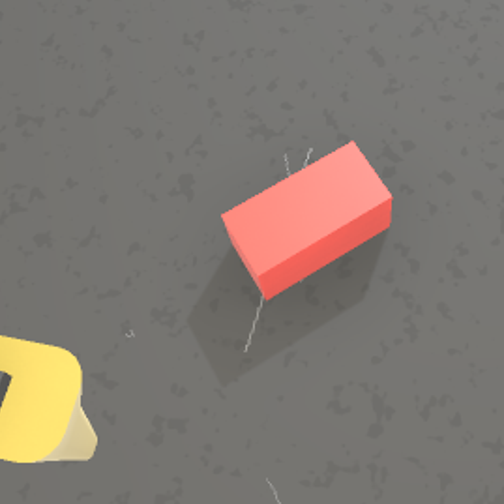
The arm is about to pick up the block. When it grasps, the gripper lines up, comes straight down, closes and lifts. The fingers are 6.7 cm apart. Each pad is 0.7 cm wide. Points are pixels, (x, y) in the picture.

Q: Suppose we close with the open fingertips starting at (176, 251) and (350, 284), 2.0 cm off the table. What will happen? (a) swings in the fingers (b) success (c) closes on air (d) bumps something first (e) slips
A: e
